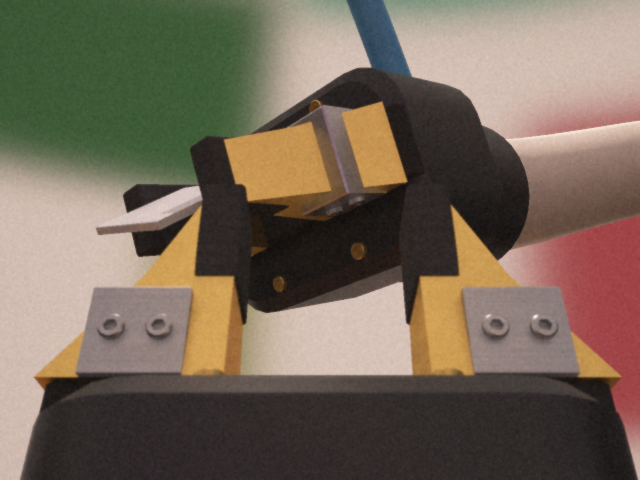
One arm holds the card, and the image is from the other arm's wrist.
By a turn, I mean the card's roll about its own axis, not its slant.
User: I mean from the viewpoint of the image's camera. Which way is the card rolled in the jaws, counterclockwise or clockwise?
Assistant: Clockwise
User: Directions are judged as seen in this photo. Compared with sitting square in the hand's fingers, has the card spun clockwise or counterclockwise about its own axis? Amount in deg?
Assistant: Clockwise, 16 degrees
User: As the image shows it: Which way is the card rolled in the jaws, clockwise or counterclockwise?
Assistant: Clockwise
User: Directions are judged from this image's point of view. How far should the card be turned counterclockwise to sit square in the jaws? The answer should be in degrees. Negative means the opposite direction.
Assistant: 16
